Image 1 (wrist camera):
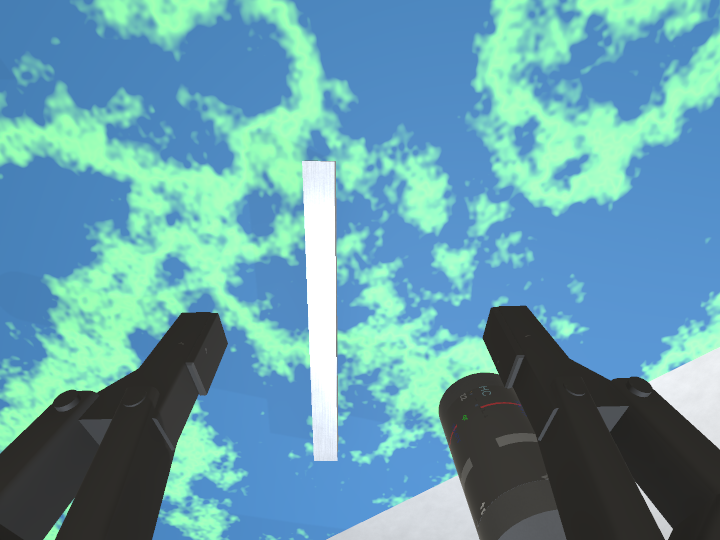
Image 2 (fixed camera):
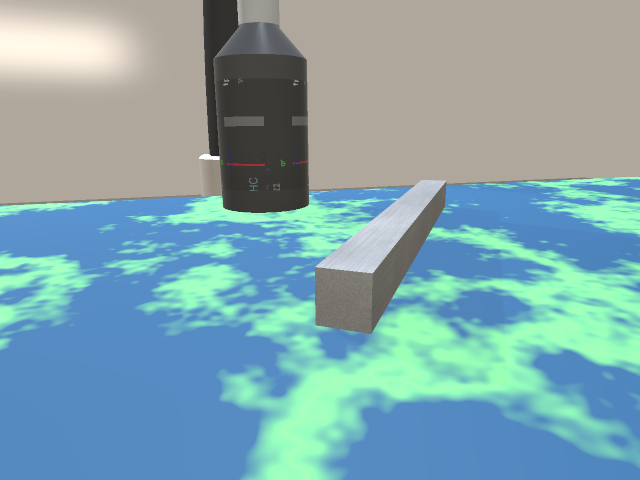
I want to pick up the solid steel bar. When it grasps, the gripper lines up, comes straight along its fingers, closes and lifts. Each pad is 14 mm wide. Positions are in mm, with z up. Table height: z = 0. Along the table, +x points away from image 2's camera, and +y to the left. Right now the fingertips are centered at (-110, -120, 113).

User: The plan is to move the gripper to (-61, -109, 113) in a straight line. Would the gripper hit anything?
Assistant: No
